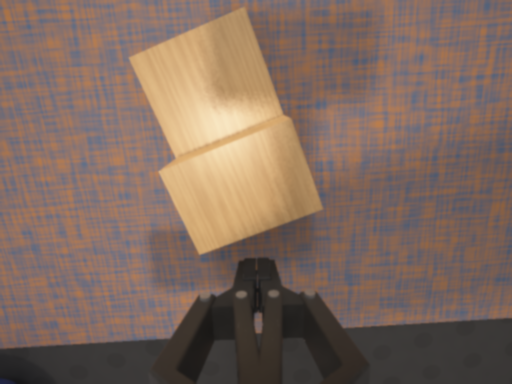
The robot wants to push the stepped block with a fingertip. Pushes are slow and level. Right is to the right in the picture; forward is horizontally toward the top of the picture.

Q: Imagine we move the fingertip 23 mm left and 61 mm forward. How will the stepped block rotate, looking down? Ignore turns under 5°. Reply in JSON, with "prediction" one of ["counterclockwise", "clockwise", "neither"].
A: {"prediction": "clockwise"}
